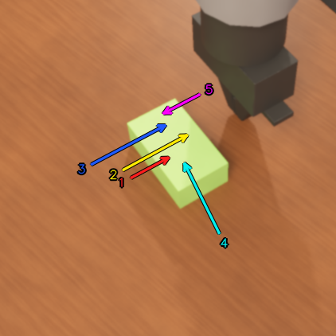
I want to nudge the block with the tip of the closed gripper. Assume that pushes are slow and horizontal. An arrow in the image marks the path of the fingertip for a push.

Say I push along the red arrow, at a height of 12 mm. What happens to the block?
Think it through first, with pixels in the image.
The push goes from (131, 177) to (168, 157).
In the image, it goes mostly right.
The center of mass is at (177, 152).
The push's line passes through the center of mass.
Pushing right, through the center of mass, slides it with almost no turn.
Answer: It slides along with almost no turn.
